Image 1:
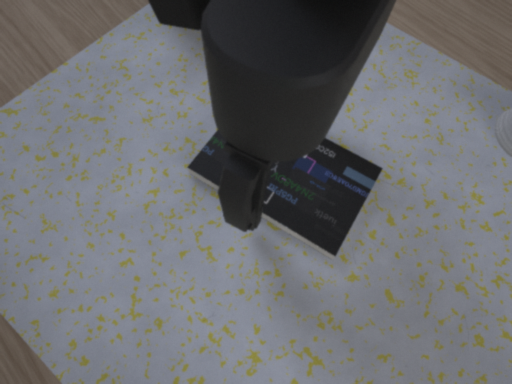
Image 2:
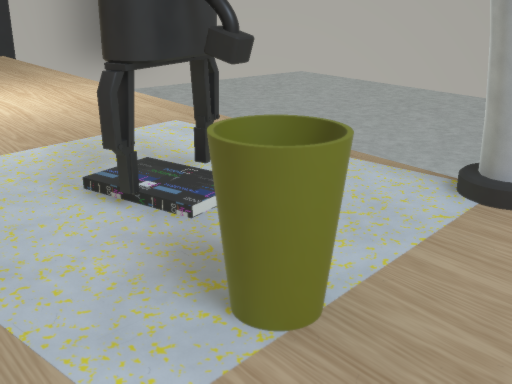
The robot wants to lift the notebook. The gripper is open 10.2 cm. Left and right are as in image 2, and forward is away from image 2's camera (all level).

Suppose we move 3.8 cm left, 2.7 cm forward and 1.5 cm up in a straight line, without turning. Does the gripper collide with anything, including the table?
No.
